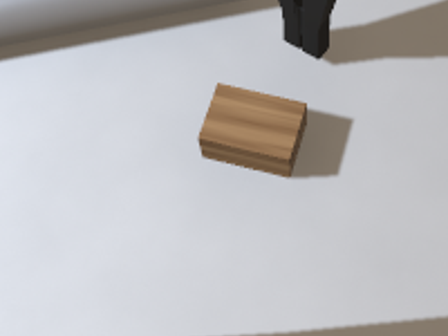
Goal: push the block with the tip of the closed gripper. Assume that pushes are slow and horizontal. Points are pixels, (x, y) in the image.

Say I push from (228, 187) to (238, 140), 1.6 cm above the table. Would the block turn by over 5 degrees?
Yes.
